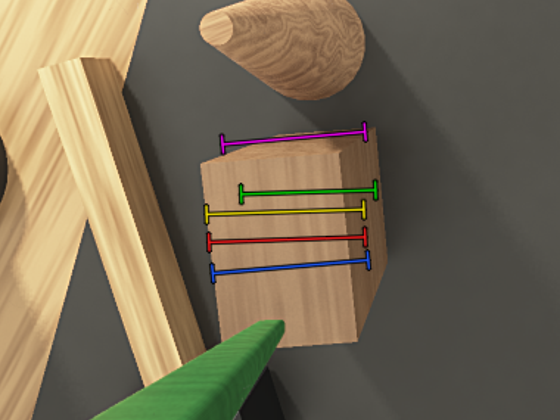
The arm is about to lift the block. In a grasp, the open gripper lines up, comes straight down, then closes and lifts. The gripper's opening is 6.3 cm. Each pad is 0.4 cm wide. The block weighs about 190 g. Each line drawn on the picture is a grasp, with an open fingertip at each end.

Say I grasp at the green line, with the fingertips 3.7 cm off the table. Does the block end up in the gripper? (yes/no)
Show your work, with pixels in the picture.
Open fingertips: (241, 194) and (375, 190)
Way in: clear.
The fingers overlap it by 4.5 cm from their tips.
Width at the pads: 5.2 cm
Once gripped, the pads press on it head-on.
Weight: about 190 g
Center of mass: (311, 221), 1.3 cm horizontally from the middle of where it's gripped
The pads can hold that.
Answer: yes
